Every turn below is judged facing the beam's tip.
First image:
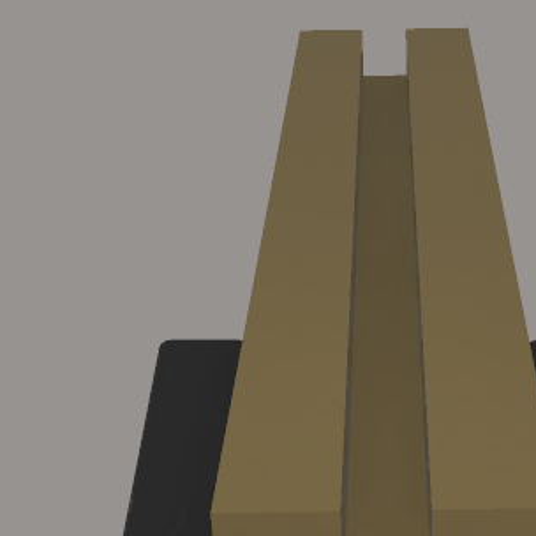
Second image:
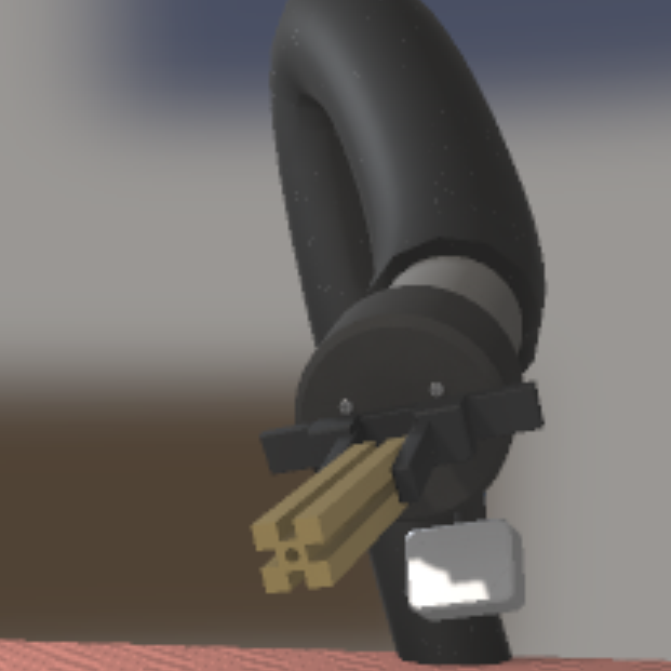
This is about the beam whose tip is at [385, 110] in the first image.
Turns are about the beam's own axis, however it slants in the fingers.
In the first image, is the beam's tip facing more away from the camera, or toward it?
away
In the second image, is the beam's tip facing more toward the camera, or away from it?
toward
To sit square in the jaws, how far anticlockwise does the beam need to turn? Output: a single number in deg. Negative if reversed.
0.9
